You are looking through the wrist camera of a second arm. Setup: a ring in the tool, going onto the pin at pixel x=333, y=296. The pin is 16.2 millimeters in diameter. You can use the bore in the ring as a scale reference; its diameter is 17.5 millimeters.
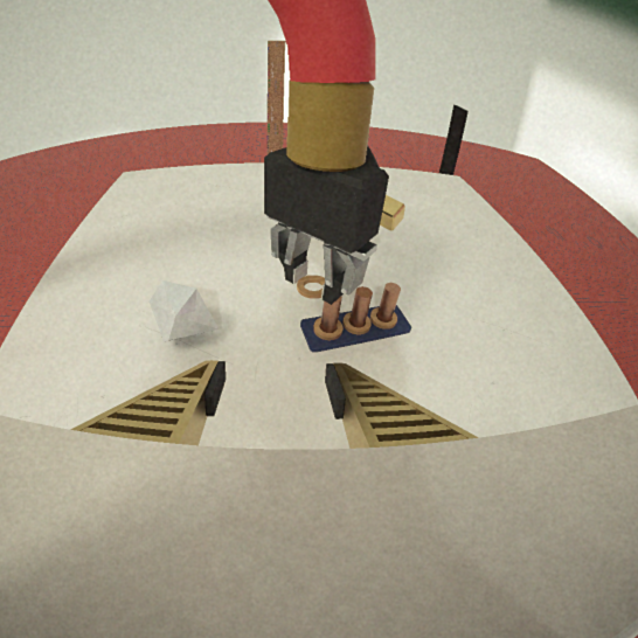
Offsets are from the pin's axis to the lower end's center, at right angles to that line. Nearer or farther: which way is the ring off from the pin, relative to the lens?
Nearer
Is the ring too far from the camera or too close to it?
Too close to the camera, by 7.5 mm.
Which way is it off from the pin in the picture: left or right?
Left
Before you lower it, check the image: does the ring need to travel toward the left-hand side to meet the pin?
No
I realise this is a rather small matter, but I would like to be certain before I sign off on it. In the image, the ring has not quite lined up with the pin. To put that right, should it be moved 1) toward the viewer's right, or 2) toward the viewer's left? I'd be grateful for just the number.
1
